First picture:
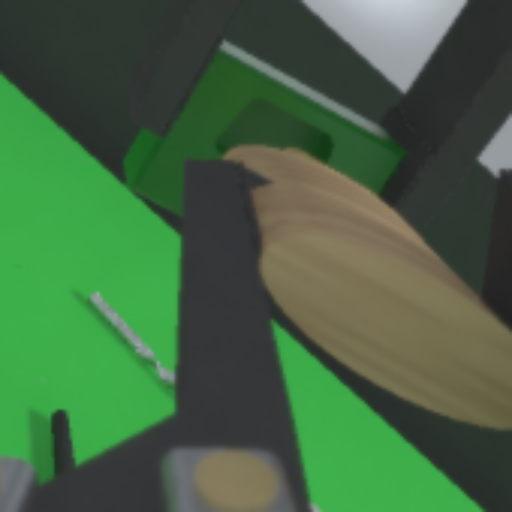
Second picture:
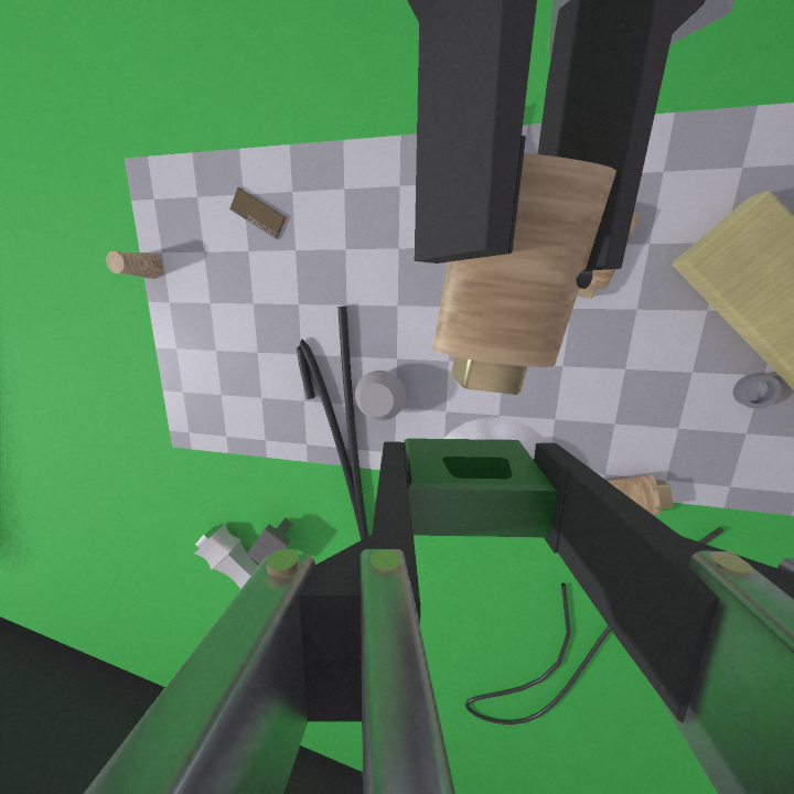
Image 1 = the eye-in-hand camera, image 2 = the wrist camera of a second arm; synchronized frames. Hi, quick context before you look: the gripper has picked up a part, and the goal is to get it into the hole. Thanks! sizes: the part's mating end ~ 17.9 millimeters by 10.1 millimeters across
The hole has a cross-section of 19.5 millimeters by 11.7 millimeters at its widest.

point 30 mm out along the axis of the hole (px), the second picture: [489, 364]
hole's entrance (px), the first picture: [278, 146]
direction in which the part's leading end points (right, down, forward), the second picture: [-0.12, 0.91, 0.39]
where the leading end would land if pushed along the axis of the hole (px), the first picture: [278, 146]
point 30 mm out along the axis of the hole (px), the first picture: [323, 212]
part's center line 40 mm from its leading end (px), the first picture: [383, 297]
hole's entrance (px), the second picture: [478, 467]
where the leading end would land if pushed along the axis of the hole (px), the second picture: [478, 467]
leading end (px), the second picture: [486, 385]

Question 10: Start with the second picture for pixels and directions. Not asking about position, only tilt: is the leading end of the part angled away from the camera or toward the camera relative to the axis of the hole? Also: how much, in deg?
away, 1.4°
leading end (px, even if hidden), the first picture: [314, 198]
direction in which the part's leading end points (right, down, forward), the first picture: [0.02, -0.11, 0.99]
